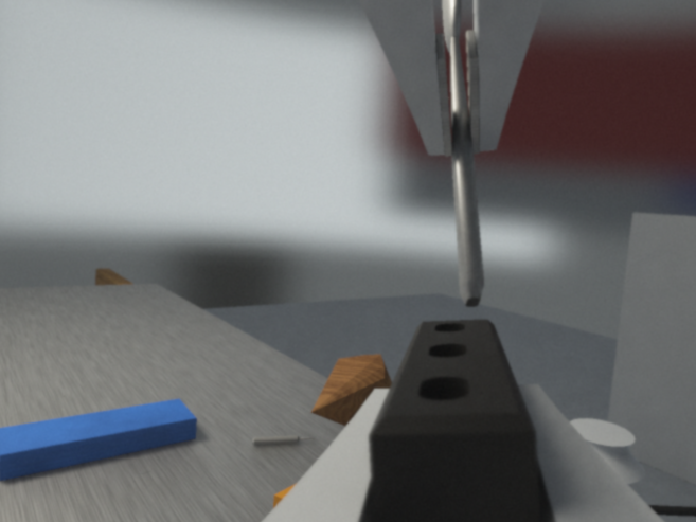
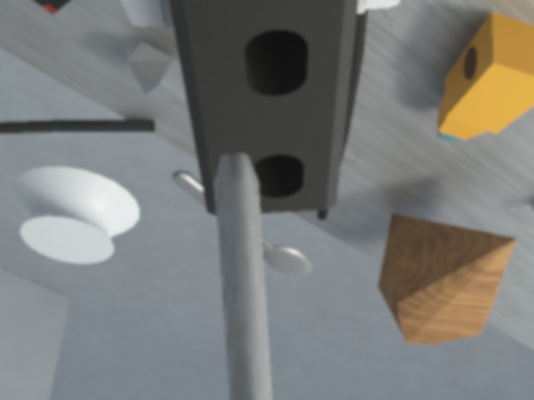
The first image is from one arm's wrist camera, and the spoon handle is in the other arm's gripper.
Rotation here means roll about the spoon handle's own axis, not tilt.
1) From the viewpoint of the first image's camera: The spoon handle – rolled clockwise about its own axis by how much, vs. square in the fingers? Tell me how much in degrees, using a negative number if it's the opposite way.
8.0

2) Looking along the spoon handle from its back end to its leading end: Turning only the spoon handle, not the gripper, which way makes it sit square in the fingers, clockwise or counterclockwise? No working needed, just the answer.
Clockwise
